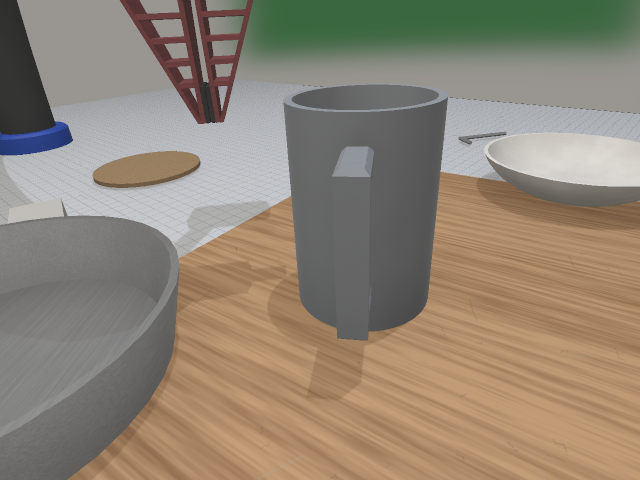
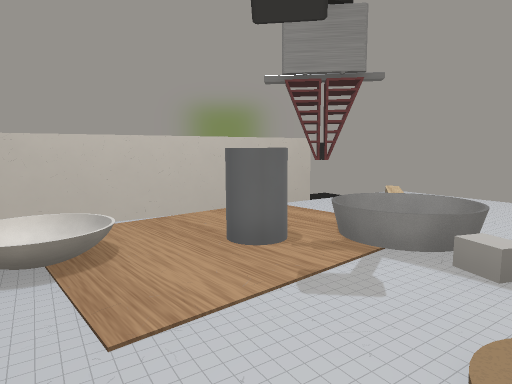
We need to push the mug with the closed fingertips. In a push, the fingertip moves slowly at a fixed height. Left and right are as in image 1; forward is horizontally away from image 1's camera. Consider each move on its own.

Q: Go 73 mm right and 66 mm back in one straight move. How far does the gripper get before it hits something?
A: About 37 mm

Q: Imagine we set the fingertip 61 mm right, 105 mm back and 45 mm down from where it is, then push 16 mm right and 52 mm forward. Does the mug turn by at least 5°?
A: Yes
